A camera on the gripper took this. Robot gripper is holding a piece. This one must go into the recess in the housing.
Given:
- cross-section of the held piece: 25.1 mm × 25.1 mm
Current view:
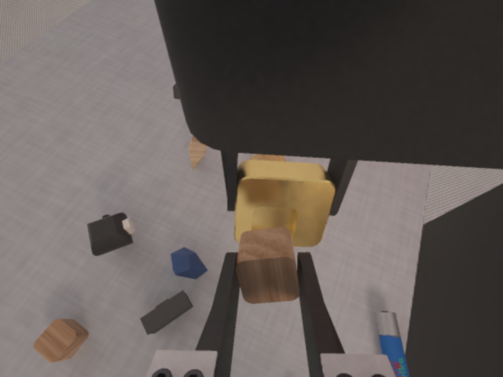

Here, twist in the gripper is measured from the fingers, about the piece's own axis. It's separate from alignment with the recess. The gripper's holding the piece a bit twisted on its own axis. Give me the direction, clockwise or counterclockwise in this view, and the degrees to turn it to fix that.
Clockwise, 7°

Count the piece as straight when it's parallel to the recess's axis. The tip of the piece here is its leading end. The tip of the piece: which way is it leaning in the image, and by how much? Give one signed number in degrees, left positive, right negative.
-4°

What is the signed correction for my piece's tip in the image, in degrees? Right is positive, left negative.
-4°

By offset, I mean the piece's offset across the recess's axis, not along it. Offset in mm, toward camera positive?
8.8 mm

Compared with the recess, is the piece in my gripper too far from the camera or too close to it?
It's too close to the camera.

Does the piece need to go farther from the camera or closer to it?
Farther from the camera, by 8.8 mm.

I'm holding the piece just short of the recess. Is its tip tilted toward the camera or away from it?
Away from the camera.

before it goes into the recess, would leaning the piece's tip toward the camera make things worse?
no

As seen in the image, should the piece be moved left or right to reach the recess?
Right

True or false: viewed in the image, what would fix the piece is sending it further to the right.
True

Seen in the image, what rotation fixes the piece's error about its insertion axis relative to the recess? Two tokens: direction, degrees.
clockwise 14
